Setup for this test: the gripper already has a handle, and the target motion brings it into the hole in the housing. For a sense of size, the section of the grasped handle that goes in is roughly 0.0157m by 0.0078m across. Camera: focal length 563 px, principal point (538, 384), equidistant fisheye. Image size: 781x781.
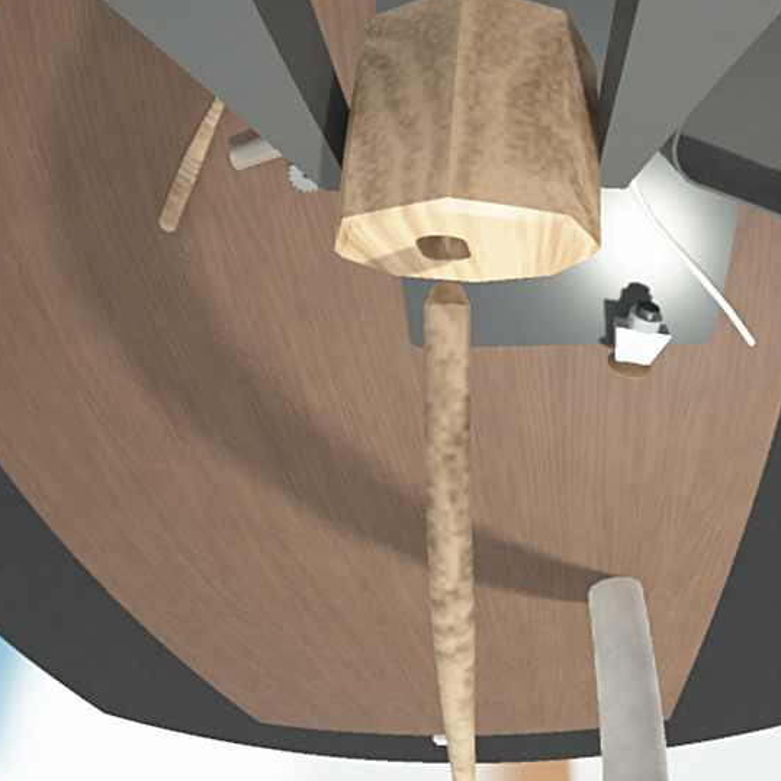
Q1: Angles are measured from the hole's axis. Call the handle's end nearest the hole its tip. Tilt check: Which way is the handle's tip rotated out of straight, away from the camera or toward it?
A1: The tip is rotated 4° toward the camera.
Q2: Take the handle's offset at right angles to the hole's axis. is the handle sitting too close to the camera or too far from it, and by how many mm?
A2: too far from the camera, 1.6 mm
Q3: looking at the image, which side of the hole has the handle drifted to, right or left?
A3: right
